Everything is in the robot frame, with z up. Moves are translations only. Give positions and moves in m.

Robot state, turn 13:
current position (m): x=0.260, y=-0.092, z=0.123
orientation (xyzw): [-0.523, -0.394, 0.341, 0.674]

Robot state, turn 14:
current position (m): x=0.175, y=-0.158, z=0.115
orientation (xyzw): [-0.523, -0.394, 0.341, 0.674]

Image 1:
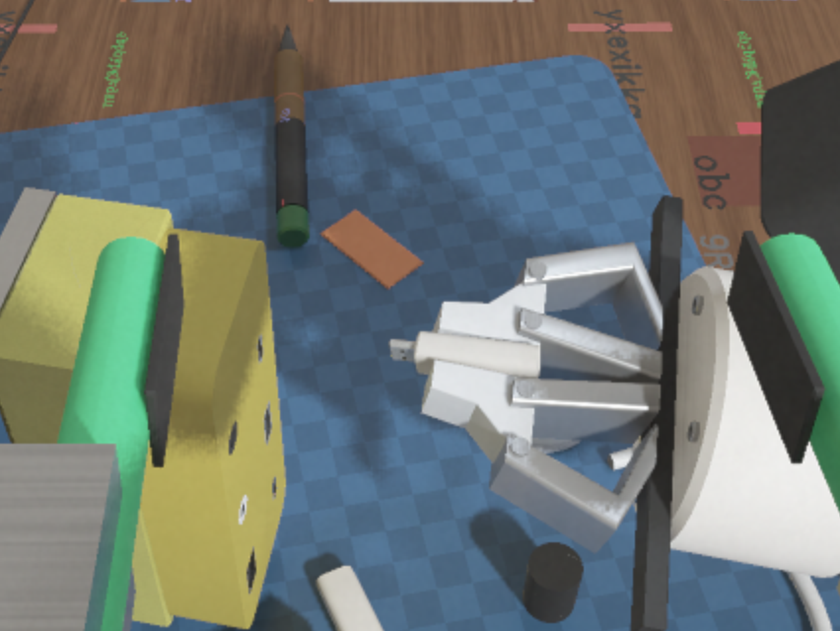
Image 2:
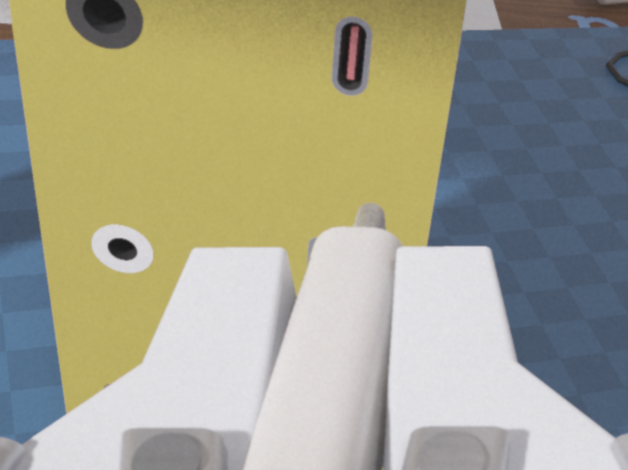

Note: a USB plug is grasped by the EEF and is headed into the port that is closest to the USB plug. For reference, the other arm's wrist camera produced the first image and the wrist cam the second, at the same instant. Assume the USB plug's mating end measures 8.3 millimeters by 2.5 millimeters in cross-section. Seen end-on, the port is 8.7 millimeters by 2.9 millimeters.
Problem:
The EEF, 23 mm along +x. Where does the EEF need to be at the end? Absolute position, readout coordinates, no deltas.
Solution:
x=0.198, y=-0.158, z=0.115
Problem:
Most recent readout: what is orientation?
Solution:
[-0.523, -0.394, 0.341, 0.674]
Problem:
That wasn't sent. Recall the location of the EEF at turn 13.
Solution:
x=0.260, y=-0.092, z=0.123
